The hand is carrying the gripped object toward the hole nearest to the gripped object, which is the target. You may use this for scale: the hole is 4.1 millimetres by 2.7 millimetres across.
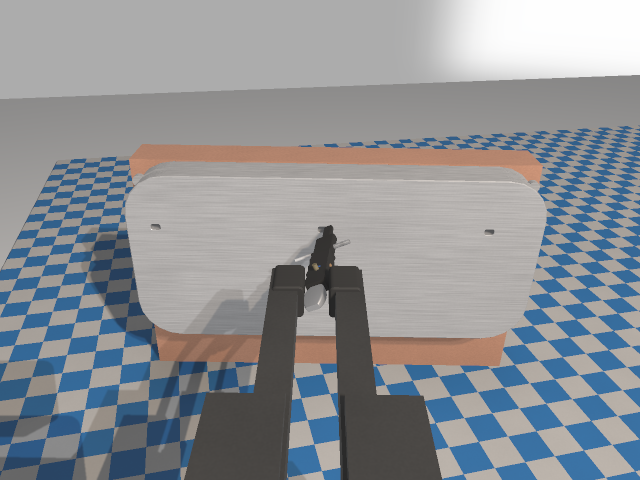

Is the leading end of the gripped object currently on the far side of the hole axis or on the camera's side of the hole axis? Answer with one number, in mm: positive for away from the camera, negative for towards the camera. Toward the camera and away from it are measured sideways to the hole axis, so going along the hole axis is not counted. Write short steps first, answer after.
Tip at (328, 228), hole at (322, 229)
Gap along the axis ≈ 0.9 mm
Pushed straight in, it lands at (328, 227)
Its miss has a component of 2.5 px towards the camera
Scale that way ≈ 2.07 px/mm
Offset = 2.5 / 2.07 = 1.2 mm
So: -1.2
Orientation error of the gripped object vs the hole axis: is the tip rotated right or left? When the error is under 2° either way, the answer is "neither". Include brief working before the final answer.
Tip at (328, 228)
50 mm back along its center line: (315, 294)
If it were straight, that would be at (330, 293)
The difference has a component of 14.9 px left
At about 2.86 px/mm, that's 14.9 / 2.86 = 5.2 mm
Its rear end leans asin(5.2 / 50) = 6° that way, so its tip points right
So: right
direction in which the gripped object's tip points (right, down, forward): [0.11, -0.48, 0.87]
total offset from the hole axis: 3.0 mm
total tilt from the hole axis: 6°
